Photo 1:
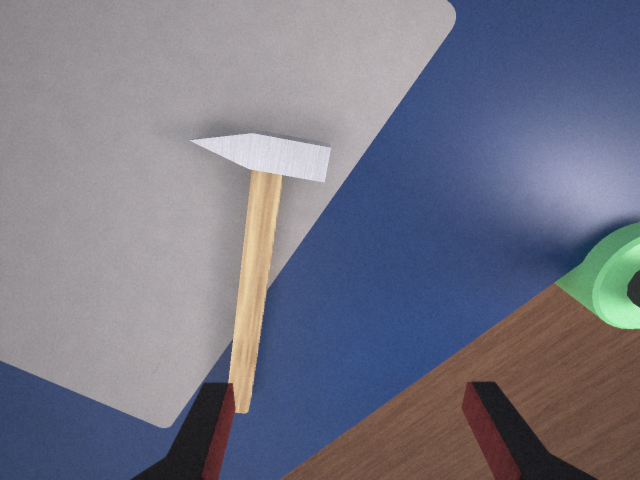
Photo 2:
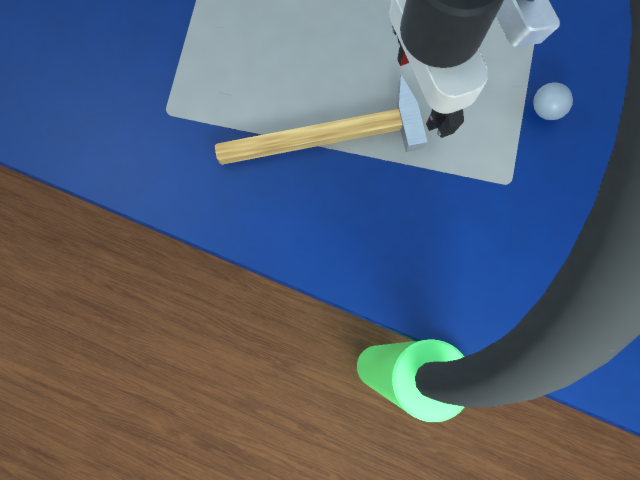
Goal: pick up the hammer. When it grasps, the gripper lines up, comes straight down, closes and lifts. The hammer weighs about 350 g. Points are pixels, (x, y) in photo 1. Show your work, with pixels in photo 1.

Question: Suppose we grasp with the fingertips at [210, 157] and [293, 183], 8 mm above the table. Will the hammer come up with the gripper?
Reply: Way in: clear.
The fingers overlap it by 15 mm from their tips.
Width at the pads: 26 mm
Once gripped, the pads press on it head-on.
Weight: about 350 g
Center of mass: [271, 177], 6 mm horizontally from the middle of where it's gripped
The pads can hold that.
Answer: Yes.
